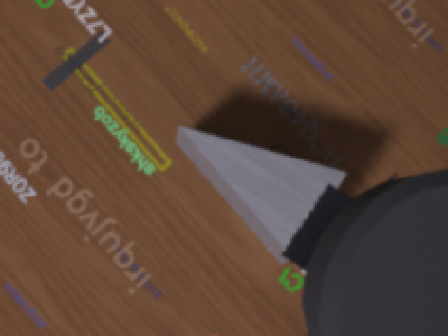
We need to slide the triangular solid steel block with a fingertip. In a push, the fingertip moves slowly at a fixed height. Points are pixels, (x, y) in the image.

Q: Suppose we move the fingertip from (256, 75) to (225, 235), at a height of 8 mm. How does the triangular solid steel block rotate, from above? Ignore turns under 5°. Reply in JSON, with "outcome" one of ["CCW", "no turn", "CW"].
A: {"outcome": "CCW"}

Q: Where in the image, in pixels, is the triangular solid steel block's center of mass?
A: (267, 191)
